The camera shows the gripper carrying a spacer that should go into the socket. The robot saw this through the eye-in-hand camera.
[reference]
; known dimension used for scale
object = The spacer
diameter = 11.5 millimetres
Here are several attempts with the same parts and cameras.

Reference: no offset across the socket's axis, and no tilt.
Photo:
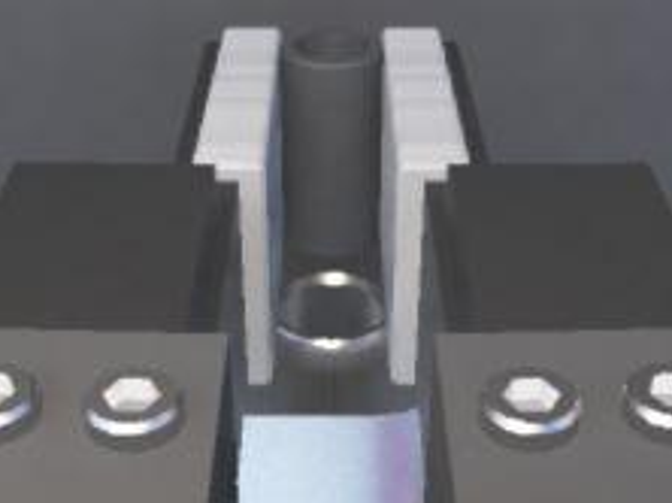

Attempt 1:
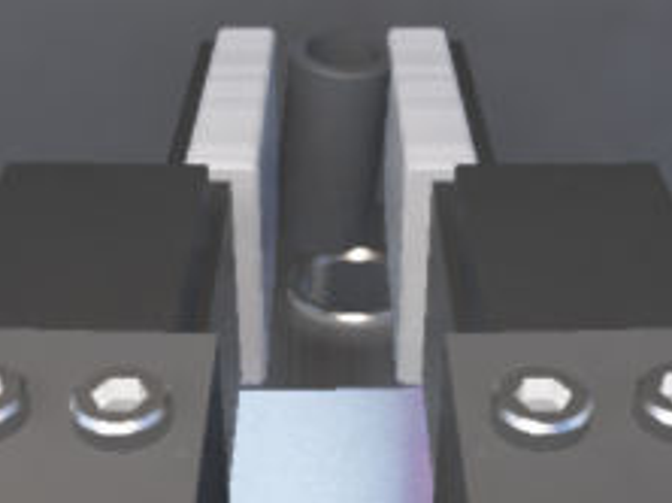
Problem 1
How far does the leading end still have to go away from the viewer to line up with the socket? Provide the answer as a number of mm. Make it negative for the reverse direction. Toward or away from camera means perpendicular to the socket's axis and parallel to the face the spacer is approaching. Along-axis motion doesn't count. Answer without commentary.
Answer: +0.3
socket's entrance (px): [355, 279]
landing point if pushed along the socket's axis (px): [321, 280]

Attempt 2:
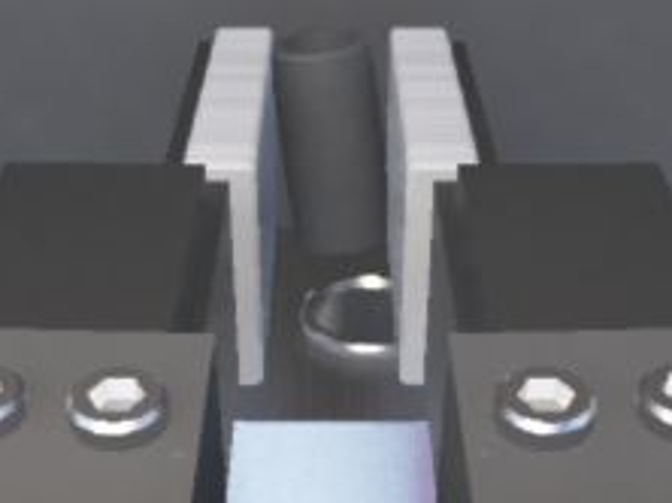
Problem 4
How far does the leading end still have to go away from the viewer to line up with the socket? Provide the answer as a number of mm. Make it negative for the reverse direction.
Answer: -0.5
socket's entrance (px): [369, 308]
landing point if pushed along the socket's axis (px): [342, 305]

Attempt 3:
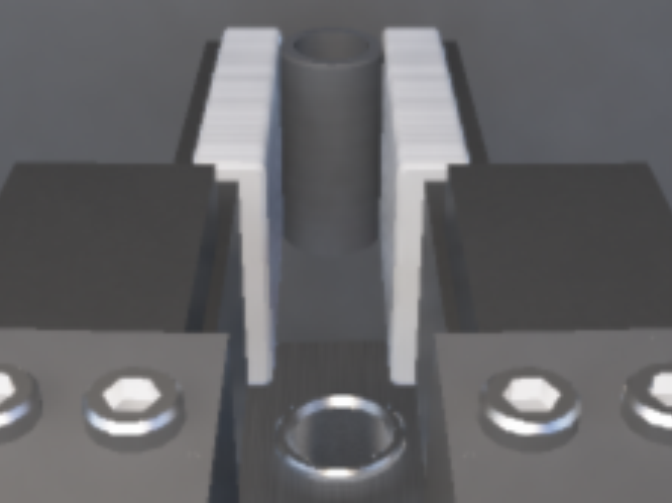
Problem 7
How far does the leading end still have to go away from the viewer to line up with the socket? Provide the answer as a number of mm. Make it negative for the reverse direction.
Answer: -6.5
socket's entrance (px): [339, 430]
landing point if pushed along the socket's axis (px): [338, 398]

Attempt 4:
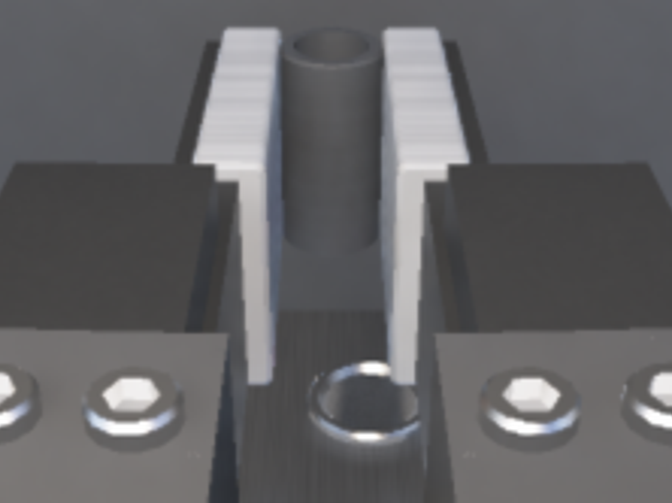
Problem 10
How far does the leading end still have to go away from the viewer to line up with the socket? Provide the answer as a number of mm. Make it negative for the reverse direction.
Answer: -0.1
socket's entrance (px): [370, 395]
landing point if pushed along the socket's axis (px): [331, 394]

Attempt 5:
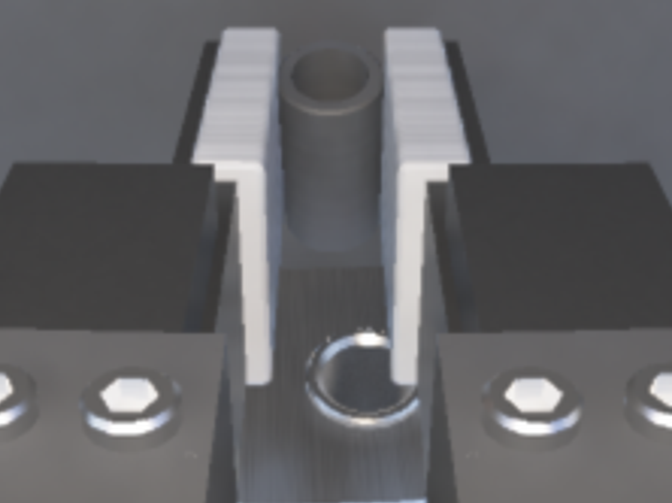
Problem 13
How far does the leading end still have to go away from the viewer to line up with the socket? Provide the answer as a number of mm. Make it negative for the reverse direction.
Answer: -5.1
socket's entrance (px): [367, 373]
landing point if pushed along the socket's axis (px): [330, 342]

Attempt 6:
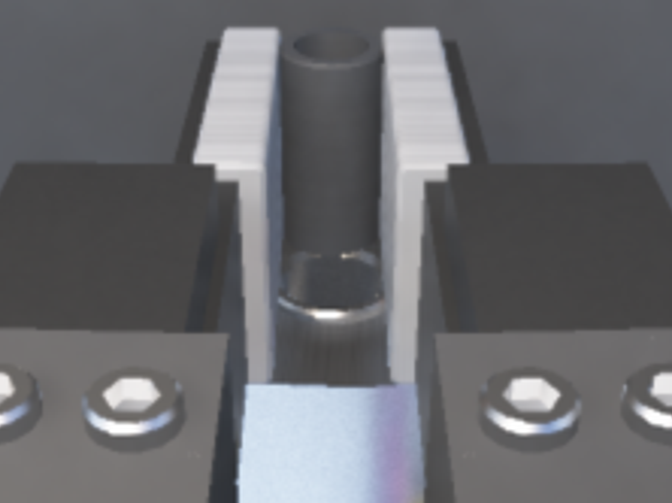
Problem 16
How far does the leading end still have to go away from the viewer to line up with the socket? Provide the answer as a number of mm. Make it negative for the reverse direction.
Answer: 0.0
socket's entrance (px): [332, 275]
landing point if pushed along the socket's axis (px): [331, 275]
